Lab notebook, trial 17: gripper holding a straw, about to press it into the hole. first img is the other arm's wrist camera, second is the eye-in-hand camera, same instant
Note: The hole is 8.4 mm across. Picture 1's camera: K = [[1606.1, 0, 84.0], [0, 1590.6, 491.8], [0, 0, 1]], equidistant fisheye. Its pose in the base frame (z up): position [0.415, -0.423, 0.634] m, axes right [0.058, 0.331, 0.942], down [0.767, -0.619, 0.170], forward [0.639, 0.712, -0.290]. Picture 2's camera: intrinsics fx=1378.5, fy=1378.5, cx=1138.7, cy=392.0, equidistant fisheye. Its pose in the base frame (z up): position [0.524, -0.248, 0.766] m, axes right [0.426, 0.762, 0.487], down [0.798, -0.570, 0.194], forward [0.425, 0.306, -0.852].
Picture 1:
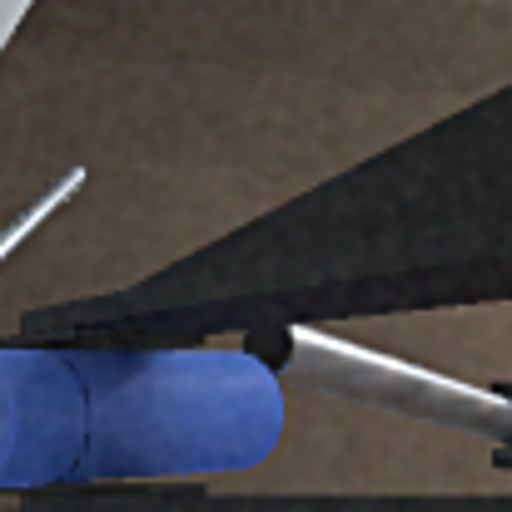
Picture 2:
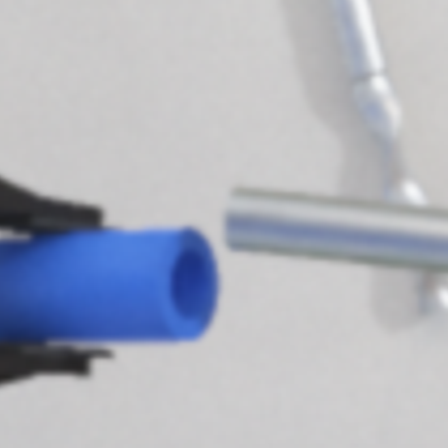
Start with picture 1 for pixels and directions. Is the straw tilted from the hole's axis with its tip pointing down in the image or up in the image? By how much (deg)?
6.4 deg up
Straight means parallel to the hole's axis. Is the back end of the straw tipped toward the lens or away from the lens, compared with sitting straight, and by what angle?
Away from the lens, 12.0°
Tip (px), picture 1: x=266, y=346
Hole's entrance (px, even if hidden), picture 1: x=234, y=411
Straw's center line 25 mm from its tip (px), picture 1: x=345, y=370
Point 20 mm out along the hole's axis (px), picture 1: x=333, y=408
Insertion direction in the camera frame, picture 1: [-0.68, 0.06, -0.73]
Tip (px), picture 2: x=234, y=218
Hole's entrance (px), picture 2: x=189, y=284
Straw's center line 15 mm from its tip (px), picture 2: x=350, y=230
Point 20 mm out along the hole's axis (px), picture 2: x=328, y=280
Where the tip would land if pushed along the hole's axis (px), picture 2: x=191, y=220
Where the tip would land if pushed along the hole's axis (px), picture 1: x=233, y=345
